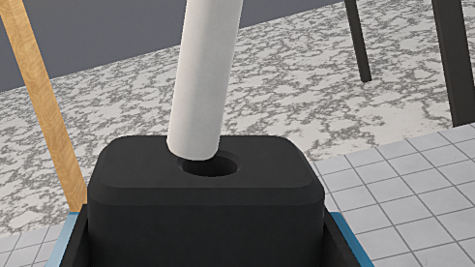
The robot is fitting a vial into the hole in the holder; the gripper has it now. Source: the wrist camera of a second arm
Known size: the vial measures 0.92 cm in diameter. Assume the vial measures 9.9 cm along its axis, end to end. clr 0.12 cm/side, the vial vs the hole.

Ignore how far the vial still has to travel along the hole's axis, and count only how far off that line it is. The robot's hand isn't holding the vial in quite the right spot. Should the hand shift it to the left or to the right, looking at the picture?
It should shift it to the right.

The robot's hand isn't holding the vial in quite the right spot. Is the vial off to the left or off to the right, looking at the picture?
It's off to the left.

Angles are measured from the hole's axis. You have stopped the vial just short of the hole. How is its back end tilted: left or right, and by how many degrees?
Right, 8°

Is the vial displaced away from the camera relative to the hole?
No

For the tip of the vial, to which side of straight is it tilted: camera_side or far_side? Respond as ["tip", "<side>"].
["tip", "far_side"]

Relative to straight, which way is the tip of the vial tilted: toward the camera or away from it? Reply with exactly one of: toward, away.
away
